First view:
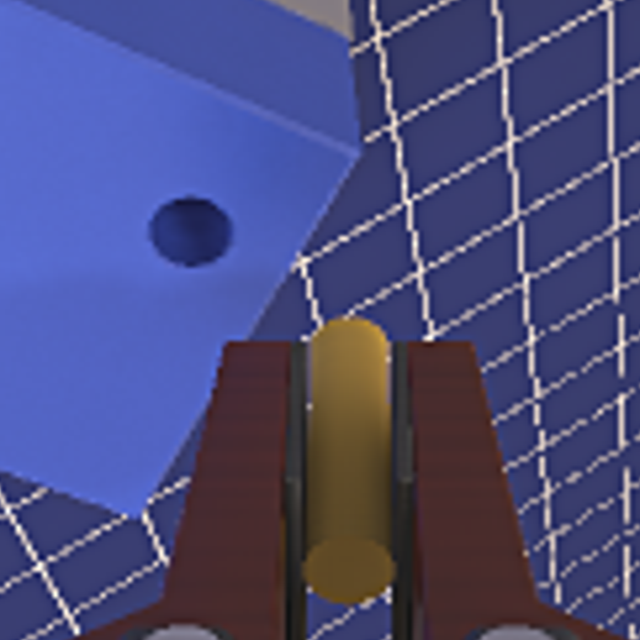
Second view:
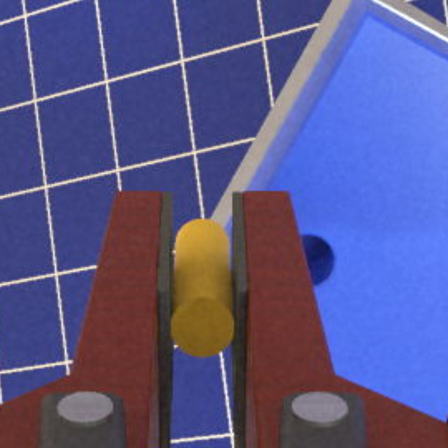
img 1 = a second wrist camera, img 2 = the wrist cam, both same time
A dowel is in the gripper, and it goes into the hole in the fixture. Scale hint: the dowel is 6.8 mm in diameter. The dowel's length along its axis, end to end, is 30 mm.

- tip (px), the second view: [202, 244]
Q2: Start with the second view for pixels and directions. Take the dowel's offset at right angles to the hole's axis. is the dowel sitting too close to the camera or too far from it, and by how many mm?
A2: too close to the camera, 4.5 mm
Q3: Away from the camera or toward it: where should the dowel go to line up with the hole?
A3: Away from it
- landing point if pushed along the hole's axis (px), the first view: [342, 279]
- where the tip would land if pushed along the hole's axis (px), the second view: [207, 221]
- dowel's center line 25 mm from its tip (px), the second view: [202, 312]
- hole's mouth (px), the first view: [191, 234]
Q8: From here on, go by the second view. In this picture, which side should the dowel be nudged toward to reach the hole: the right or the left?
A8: It should be nudged toward the right.
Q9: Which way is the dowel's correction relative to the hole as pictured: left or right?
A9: Right
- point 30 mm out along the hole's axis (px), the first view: [189, 439]
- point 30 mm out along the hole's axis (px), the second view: [311, 336]
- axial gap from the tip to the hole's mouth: 11.0 mm
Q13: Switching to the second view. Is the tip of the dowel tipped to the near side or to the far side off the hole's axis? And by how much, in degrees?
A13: near side, 1°
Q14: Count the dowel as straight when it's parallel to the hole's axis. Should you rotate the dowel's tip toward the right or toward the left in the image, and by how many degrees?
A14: Toward the right, 3°
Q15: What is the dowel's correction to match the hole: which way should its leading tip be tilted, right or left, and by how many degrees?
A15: Right, 3 degrees
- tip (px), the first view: [349, 349]
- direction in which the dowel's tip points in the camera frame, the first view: [0.00, -0.58, 0.81]
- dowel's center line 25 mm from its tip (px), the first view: [349, 530]
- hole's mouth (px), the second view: [307, 261]
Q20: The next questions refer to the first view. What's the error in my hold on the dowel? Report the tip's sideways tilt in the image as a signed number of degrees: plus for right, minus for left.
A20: 3°
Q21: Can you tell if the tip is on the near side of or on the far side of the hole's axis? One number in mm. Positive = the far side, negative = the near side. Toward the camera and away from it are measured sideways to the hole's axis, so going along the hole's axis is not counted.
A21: 5.5
